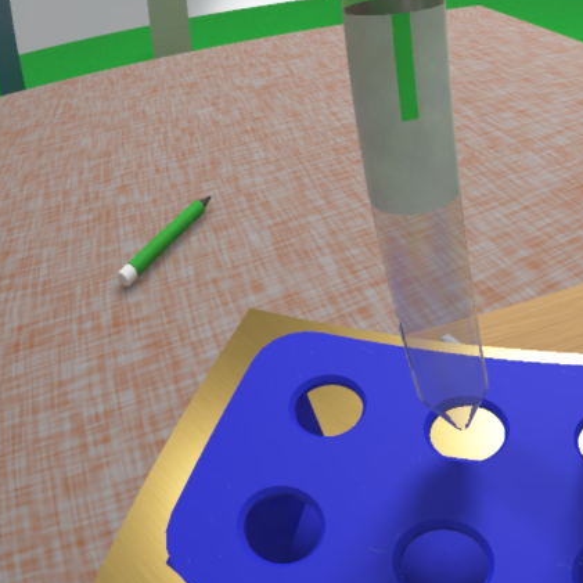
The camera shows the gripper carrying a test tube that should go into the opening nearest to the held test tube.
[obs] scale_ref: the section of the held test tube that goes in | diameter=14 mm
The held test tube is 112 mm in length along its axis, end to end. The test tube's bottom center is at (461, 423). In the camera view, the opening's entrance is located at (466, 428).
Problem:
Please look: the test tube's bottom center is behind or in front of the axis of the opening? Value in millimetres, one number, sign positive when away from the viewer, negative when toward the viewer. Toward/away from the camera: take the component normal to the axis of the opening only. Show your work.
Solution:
Bottom at (461, 423), opening at (466, 428)
Gap along the axis ≈ 6.6 mm
Pushed straight in, it lands at (464, 441)
Its miss has a component of 12.5 px toward the viewer
Scale that way ≈ 3.68 px/mm
Offset = 12.5 / 3.68 = 3.4 mm
Final answer: -3.4
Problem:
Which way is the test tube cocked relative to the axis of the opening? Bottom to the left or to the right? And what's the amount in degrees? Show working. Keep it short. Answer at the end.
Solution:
Bottom at (461, 423)
50 mm back along its center line: (419, 221)
If it were straight, that would be at (441, 228)
The difference has a component of 21.4 px to the left
At about 6.47 px/mm, that's 21.4 / 6.47 = 3.3 mm
Its top leans asin(3.3 / 50) = 4° that way, so its bottom points to the right
Final answer: 4 degrees right
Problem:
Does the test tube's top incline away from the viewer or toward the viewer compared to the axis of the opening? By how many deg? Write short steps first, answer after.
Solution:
If it were straight, the test tube would be seen about 36° from end-on
It's seen about 38° from end-on
Its top leans 38 - 36 = 2° away from the viewer, so its bottom points toward the viewer
Final answer: 2 degrees away
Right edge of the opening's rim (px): (503, 424)
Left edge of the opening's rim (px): (428, 431)
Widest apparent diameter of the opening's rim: 75 px
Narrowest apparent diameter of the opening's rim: 59 px
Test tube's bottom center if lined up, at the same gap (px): (464, 411)
